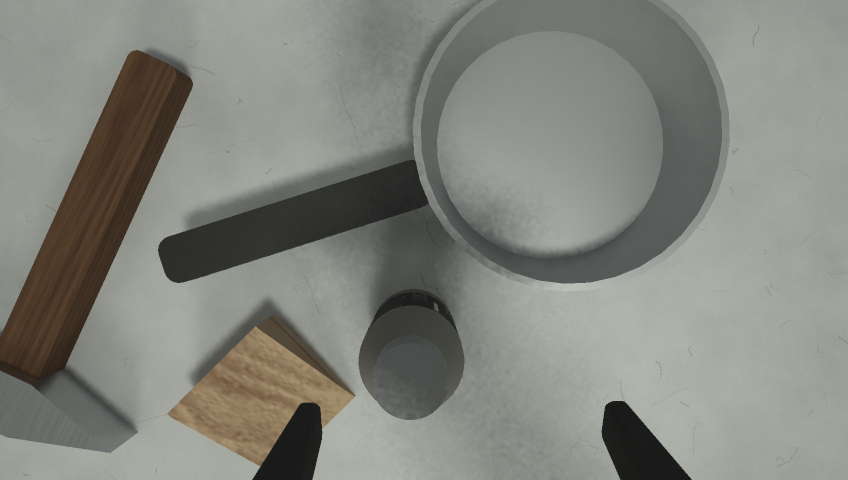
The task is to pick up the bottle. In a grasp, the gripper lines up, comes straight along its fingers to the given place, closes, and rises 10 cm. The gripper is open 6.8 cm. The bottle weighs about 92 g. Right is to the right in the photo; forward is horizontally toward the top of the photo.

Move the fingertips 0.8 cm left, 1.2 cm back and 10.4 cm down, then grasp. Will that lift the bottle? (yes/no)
yes

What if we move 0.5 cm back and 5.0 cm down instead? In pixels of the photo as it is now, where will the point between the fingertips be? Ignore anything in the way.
(451, 384)

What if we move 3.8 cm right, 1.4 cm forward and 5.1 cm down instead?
(566, 325)
